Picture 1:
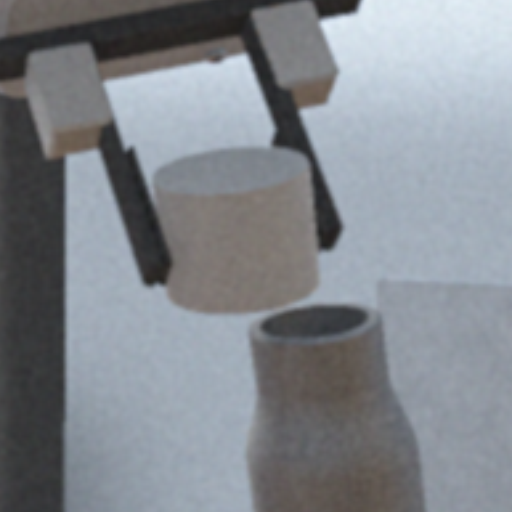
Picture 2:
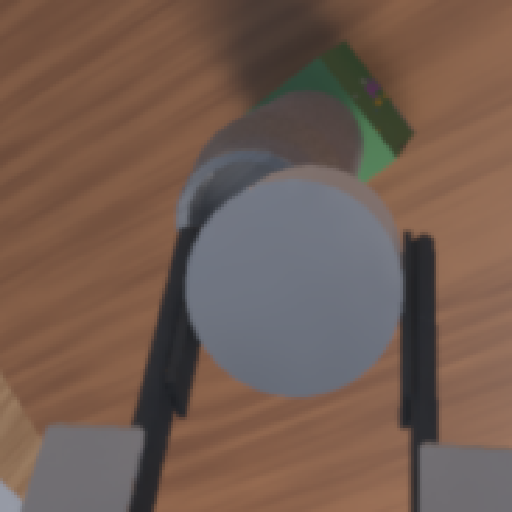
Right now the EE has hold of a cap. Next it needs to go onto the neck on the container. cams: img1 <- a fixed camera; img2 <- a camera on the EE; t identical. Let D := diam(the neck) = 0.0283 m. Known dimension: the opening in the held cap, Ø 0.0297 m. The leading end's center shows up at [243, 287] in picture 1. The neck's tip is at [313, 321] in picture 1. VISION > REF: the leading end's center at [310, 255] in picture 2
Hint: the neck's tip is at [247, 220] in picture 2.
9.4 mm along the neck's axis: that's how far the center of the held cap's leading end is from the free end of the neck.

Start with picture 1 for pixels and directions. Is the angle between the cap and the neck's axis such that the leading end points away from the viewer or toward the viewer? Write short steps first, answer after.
If it were straight, the cap would be seen about 74° from end-on
It's seen about 70° from end-on
Its tail end leans 74 - 70 = 4° toward the viewer, so its leading end points away from the viewer
Answer: Away
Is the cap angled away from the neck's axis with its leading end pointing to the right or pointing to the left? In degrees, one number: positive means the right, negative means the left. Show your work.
Leading end at [243, 287]
20 mm back along its center line: [233, 199]
If it were straight, that would be at [230, 198]
The difference has a component of 2.1 px to the right
At about 4.78 px/mm, that's 2.1 / 4.78 = 0.4 mm
Its tail end leans asin(0.4 / 20) = 1° that way, so its leading end points to the left
Answer: -1
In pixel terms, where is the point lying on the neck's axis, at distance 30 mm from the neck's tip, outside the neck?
[296, 187]
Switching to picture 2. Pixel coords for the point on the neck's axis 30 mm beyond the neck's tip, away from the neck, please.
[214, 261]
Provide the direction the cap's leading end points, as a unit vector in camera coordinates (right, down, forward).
[0.07, -0.01, 1.00]
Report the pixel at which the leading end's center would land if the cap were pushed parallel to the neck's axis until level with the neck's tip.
[315, 243]
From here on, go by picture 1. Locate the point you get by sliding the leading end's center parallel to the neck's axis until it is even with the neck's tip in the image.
[248, 328]
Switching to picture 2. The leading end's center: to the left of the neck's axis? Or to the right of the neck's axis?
Right
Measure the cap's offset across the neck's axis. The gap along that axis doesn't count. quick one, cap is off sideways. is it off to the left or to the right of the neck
to the right
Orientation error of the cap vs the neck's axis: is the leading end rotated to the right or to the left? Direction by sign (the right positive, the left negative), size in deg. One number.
0
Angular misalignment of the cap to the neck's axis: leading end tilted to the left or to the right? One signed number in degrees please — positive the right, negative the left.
0
